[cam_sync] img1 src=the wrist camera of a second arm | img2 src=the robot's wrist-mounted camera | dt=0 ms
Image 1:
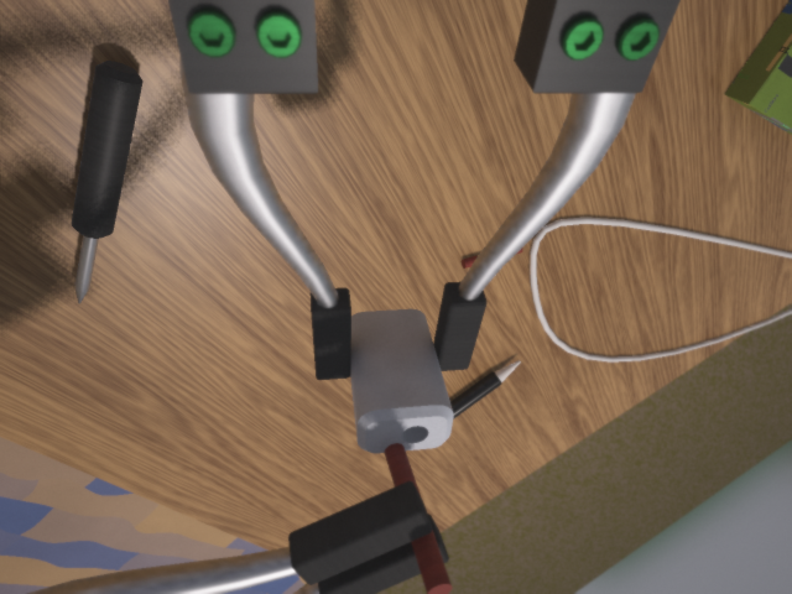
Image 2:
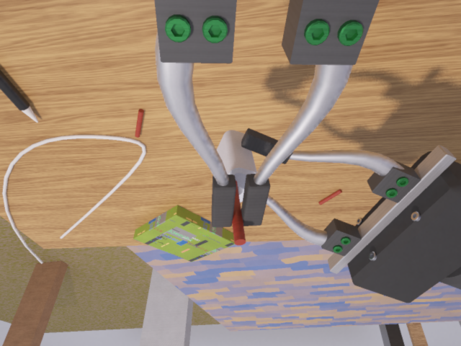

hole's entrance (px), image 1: (415, 434)
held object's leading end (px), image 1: (394, 450)
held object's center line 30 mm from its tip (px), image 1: (438, 586)
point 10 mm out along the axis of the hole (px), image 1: (423, 475)
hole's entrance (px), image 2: (236, 191)
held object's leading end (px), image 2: (232, 182)
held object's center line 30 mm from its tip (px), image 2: (239, 240)
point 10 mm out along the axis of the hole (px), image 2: (239, 206)
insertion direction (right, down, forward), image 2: [-0.09, -0.63, 0.77]
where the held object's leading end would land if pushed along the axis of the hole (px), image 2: (232, 182)
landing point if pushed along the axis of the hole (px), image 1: (394, 448)
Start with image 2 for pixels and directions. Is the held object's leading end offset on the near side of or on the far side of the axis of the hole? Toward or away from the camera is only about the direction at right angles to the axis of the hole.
near side
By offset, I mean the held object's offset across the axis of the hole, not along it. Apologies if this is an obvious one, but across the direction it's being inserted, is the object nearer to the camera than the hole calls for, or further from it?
nearer
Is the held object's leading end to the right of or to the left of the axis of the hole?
left
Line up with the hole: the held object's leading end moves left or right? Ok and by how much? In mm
right, 1.4 mm
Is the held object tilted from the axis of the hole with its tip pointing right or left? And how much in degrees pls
right, 1°
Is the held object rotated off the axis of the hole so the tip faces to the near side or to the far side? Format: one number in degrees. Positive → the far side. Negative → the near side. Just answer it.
-7
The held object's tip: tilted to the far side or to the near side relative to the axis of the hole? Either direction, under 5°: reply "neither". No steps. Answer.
near side
